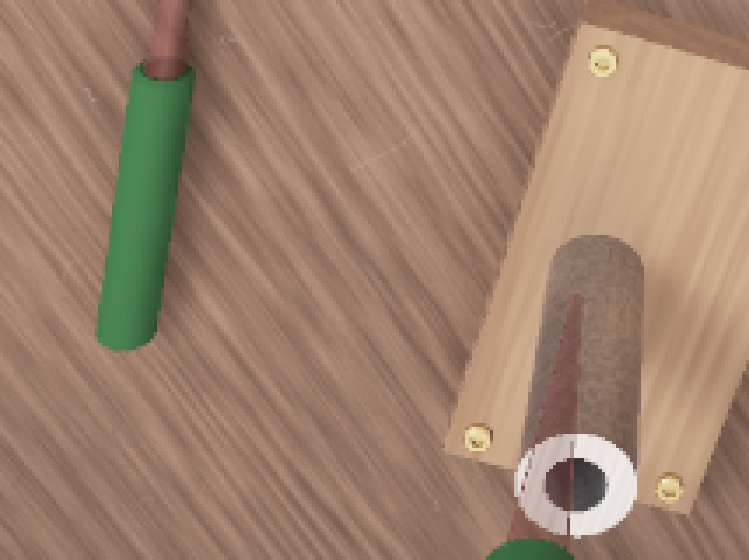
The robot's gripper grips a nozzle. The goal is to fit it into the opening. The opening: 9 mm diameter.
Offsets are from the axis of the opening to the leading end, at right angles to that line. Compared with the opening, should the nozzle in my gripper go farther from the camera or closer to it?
It should go farther from the camera.
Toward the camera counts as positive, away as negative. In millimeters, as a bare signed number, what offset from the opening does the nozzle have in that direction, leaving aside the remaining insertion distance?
30.8
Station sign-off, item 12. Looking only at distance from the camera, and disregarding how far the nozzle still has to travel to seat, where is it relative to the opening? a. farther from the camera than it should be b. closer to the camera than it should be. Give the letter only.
b
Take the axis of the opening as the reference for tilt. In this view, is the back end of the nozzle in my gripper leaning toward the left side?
Yes
